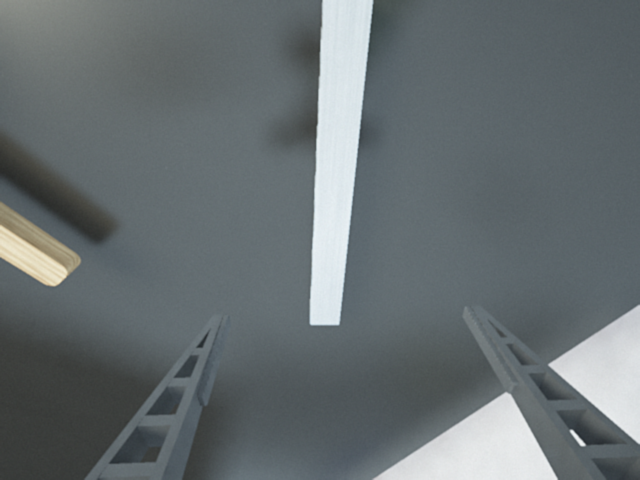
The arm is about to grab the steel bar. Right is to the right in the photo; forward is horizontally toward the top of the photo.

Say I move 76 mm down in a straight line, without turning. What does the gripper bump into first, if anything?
Nothing
